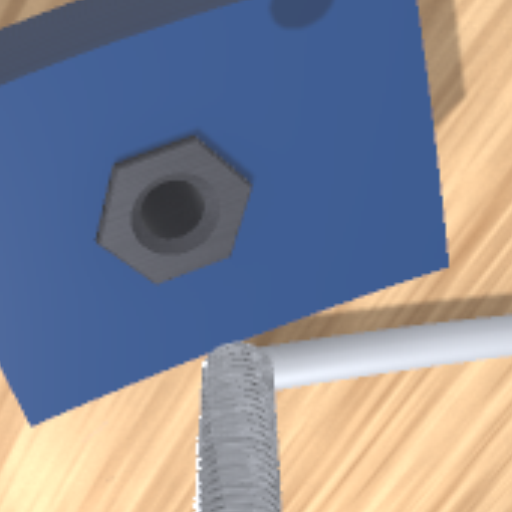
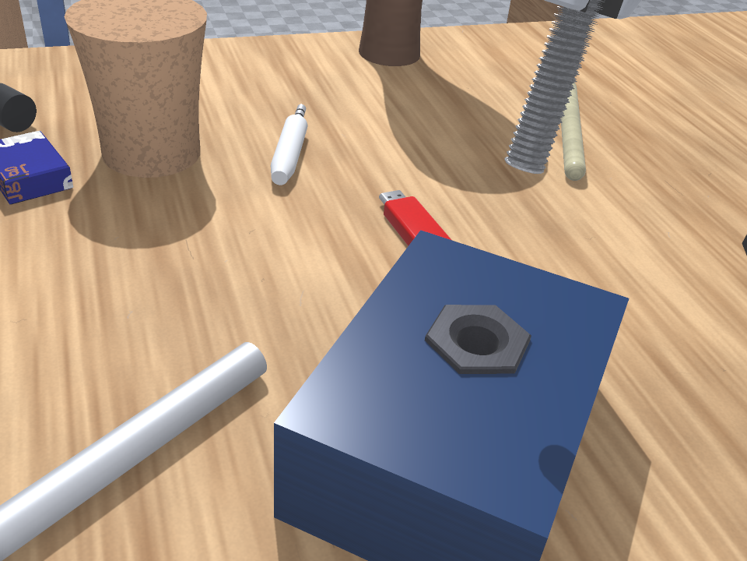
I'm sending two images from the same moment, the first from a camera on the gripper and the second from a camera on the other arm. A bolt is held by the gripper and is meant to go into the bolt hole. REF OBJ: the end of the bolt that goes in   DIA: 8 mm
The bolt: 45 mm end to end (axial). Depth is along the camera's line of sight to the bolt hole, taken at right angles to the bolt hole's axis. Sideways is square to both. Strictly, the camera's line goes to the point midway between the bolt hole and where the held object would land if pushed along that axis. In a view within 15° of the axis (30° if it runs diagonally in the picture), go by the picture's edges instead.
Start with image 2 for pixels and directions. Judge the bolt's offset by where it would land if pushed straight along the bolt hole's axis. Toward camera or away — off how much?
3.5 mm away from the camera.
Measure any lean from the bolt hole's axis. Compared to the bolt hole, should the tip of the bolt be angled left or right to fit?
Right.
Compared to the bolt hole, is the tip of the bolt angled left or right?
Left.
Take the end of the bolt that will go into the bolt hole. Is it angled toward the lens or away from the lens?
Toward the lens
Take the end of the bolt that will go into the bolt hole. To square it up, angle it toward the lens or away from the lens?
Away from the lens
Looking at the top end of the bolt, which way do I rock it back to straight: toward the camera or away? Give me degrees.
Toward the camera, 16°
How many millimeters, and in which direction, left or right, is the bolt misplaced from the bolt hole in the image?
1.5 mm, right
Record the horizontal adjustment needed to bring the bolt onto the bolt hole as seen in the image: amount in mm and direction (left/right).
1.5 mm left
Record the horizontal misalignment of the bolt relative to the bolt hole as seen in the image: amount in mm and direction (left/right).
1.5 mm right
